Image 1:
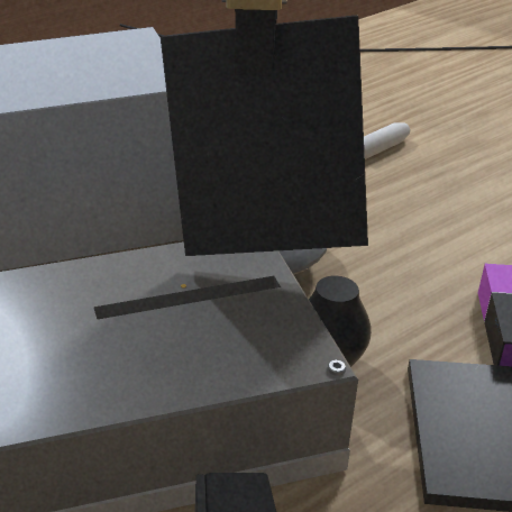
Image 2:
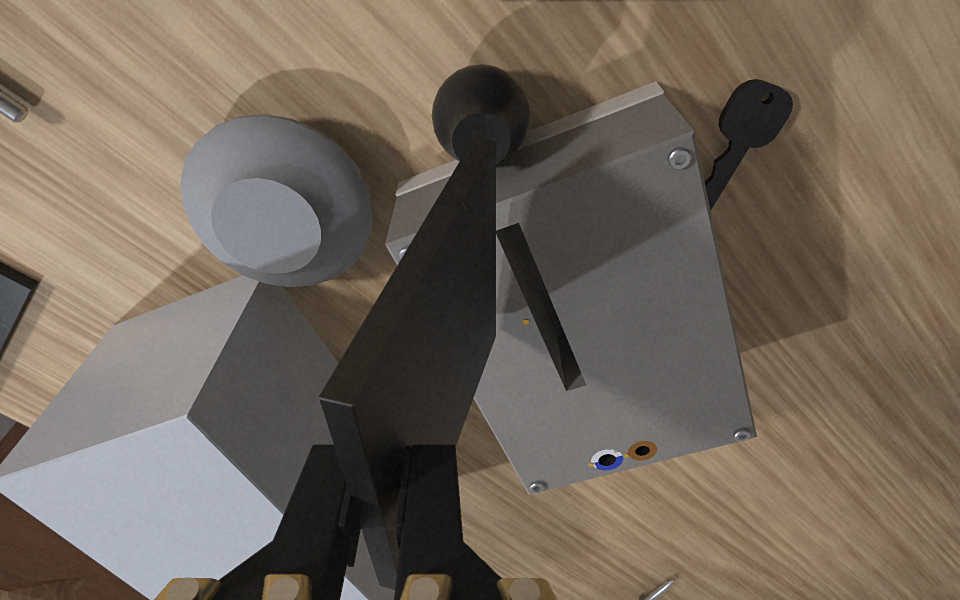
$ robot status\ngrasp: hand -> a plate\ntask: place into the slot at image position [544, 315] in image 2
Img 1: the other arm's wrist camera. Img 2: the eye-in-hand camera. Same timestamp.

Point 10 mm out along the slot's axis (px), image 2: (547, 334)
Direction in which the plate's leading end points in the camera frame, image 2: [0.27, -0.66, 0.70]
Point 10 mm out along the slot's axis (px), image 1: (187, 275)
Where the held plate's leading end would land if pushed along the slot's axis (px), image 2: (486, 231)
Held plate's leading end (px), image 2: (486, 250)

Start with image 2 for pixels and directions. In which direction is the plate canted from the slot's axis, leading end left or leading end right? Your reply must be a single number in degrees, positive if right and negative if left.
17

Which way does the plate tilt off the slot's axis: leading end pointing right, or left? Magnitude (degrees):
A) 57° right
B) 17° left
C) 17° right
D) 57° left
C
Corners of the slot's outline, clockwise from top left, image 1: (93, 306), (274, 275), (281, 287), (97, 319)
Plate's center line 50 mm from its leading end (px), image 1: (264, 117)
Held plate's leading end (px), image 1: (275, 248)
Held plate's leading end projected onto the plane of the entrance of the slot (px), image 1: (274, 271)
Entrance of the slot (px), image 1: (188, 296)

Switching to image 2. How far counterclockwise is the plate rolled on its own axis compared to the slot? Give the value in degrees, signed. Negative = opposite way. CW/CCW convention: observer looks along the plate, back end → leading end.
-22

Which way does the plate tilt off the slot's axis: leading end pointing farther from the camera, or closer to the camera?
Closer

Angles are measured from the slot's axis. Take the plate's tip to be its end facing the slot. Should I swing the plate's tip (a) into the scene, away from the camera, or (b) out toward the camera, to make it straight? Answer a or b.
a
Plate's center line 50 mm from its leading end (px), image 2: (426, 385)

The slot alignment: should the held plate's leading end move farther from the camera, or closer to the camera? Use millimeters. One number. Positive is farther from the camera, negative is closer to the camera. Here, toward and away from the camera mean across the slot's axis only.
33

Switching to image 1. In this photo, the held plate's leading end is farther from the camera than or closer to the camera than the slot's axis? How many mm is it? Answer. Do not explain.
Farther, 17 mm

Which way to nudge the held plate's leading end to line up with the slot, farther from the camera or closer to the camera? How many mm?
Closer, 17 mm
